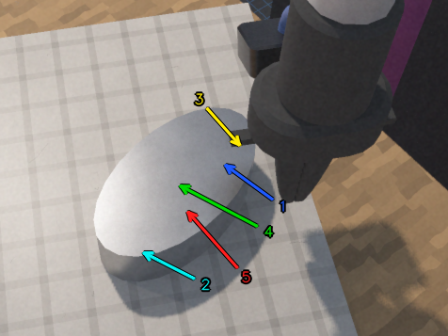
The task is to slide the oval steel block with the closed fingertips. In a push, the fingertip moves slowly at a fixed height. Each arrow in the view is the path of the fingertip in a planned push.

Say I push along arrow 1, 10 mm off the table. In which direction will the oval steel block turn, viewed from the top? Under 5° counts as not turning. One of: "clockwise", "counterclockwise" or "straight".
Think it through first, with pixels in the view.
The push goes from (272, 199) to (226, 165).
In the view, it goes mostly left.
The center of mass is at (177, 192). Projected to the push's height, it's at (177, 199).
The push's line passes above the center of mass.
Pushing left, above the center of mass, turns it counterclockwise.
Answer: counterclockwise
